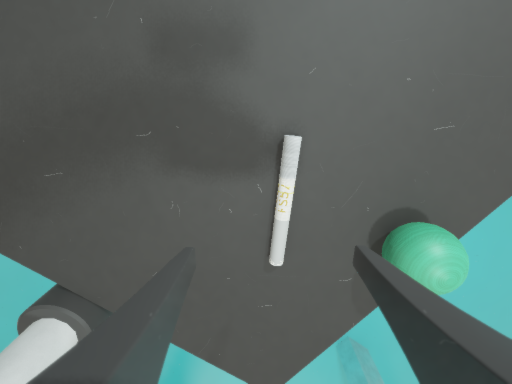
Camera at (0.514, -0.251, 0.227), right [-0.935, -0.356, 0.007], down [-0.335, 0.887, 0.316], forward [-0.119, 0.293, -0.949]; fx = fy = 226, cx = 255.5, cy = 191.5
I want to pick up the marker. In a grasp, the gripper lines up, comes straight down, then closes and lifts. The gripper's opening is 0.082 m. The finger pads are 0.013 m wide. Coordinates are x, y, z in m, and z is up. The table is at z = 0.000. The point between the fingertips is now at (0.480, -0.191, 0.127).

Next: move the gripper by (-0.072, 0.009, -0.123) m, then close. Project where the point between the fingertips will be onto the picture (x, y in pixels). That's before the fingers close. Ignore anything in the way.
(323, 215)

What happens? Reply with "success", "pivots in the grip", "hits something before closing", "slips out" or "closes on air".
hits something before closing
